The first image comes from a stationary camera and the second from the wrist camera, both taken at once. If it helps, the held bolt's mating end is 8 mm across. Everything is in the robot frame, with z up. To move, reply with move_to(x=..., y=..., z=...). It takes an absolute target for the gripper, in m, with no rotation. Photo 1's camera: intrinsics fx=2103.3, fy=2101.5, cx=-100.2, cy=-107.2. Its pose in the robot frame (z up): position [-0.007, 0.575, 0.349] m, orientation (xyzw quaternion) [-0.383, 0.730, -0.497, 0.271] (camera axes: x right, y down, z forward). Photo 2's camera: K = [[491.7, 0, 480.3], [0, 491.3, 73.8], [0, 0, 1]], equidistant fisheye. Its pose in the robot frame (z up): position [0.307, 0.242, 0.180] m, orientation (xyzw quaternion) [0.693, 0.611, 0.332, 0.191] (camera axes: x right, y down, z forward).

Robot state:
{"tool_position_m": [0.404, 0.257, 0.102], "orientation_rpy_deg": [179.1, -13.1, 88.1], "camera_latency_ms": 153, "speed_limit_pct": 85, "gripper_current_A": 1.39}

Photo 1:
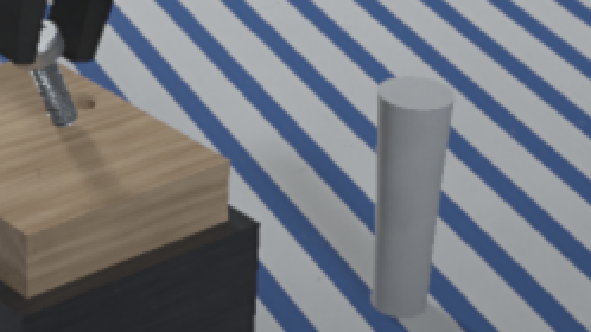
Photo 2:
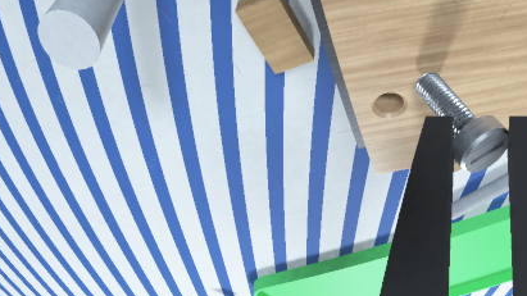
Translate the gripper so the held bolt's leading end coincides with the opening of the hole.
move_to(x=0.412, y=0.245, z=0.101)
